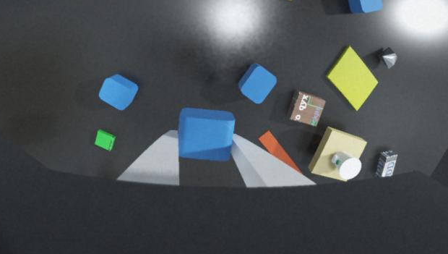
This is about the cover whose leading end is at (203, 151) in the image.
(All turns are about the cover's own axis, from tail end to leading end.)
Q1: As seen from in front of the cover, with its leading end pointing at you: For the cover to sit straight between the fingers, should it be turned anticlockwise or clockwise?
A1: Clockwise
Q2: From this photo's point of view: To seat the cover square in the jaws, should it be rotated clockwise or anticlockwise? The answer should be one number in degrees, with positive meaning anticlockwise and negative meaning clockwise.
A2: 7
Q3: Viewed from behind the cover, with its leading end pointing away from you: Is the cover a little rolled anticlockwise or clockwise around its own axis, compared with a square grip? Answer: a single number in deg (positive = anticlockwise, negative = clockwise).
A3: -7
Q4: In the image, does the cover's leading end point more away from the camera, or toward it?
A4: Away
